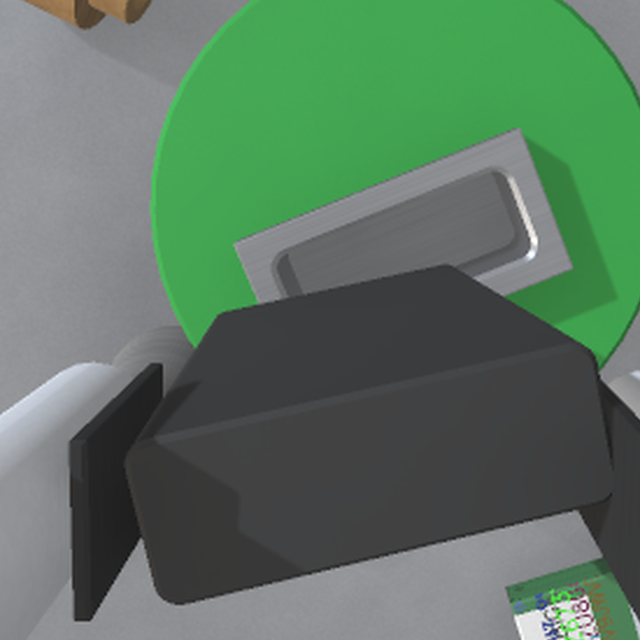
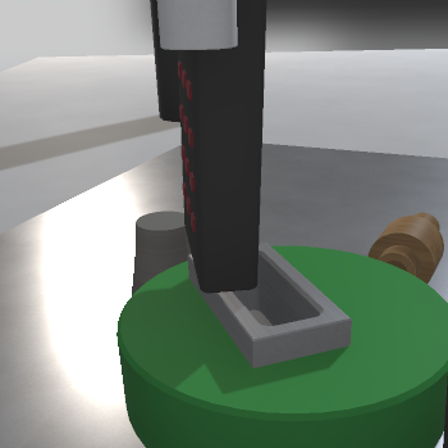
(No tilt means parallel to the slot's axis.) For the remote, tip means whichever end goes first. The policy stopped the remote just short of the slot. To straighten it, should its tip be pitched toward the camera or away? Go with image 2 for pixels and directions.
Its tip should be pitched toward the camera.
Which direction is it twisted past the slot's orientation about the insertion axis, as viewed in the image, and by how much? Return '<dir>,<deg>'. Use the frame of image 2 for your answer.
clockwise,10
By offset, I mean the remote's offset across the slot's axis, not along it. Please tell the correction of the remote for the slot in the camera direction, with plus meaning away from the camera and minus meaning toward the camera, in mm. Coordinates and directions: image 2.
-11.9 mm
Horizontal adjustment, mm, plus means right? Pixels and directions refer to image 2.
13.0 mm
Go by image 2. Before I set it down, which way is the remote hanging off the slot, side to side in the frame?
Left
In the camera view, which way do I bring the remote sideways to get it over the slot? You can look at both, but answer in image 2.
To the right
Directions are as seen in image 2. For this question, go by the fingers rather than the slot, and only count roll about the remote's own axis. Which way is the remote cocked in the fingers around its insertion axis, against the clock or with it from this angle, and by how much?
Against the clock, 13°
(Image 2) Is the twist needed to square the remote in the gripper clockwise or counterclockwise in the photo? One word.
clockwise
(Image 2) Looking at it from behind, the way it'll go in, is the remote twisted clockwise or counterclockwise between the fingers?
counterclockwise
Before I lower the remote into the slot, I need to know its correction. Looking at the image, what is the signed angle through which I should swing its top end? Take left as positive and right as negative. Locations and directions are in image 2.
2°
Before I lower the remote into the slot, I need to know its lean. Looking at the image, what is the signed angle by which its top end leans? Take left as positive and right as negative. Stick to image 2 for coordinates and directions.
-2°
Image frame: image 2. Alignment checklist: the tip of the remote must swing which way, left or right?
right
